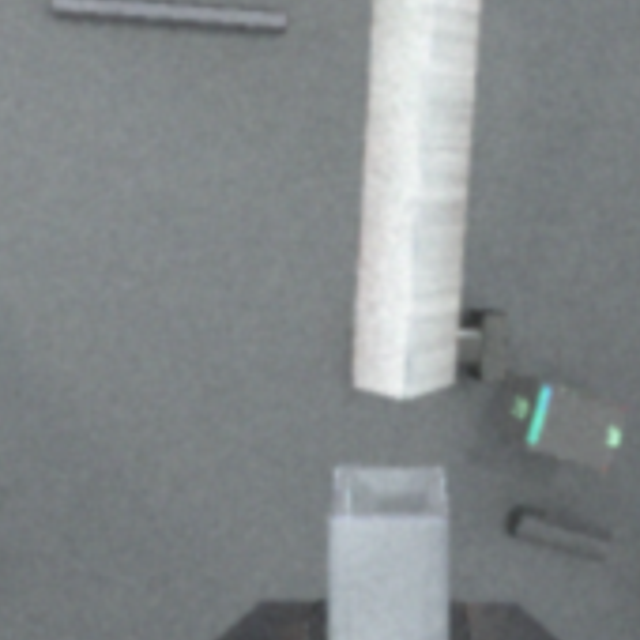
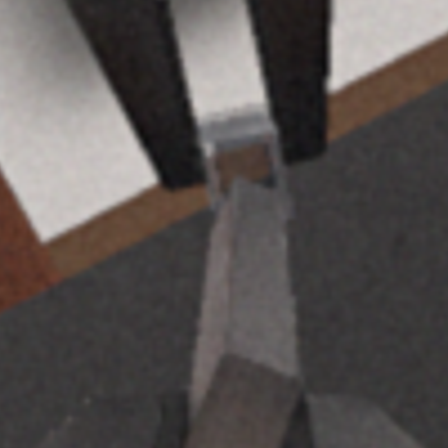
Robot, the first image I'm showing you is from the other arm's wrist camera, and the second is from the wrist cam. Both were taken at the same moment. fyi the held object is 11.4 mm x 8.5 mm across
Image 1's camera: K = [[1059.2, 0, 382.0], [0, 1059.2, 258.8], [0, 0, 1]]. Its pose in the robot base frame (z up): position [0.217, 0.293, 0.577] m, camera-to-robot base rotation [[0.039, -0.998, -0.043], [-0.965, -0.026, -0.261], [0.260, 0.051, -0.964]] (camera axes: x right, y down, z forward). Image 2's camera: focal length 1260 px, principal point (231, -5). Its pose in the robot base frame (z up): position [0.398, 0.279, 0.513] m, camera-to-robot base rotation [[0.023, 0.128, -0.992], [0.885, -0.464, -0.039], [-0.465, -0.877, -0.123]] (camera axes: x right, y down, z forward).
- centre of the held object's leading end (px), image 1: (403, 383)
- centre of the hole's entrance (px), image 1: (389, 489)
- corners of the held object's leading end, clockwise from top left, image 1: (347, 384), (400, 369), (456, 381), (406, 398)
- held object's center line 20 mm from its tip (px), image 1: (413, 220)
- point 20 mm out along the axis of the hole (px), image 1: (389, 328)
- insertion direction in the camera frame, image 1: [0.00, 0.98, 0.17]
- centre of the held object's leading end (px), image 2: (246, 216)
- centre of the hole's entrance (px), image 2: (248, 183)
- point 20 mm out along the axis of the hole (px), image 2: (253, 200)
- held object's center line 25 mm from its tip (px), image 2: (245, 255)
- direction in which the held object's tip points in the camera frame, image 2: [0.02, -0.05, 1.00]
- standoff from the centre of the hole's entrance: 12.3 mm
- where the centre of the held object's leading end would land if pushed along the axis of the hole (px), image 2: (243, 205)
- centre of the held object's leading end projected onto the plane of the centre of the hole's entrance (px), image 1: (402, 478)
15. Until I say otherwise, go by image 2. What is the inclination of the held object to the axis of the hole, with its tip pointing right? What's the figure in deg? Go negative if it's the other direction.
3
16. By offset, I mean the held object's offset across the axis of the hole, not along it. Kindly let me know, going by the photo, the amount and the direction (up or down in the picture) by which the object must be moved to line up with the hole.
Up, 3.8 mm
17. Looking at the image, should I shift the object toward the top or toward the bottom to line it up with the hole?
Shift it toward the top of the image.
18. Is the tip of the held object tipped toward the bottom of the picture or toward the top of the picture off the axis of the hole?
up
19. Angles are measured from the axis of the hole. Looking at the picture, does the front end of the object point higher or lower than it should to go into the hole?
higher
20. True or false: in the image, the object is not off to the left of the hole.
False
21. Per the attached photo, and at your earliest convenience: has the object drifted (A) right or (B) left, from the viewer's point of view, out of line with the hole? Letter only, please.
B
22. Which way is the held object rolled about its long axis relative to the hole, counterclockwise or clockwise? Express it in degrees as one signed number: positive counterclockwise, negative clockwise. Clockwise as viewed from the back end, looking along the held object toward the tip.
-34
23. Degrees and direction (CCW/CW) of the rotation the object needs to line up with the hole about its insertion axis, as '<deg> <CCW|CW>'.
34 CCW
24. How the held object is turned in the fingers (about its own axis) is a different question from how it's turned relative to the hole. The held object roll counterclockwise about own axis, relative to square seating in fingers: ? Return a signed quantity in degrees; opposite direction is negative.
-20
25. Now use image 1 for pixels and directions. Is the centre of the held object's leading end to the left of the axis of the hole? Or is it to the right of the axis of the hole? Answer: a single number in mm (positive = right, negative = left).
1.6
